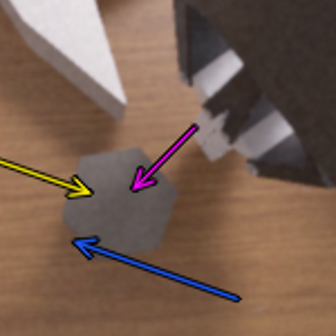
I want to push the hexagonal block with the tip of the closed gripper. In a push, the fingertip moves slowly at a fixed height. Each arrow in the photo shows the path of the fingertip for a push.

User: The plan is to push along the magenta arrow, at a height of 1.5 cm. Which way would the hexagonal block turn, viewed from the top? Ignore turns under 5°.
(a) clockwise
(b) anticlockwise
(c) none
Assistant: c
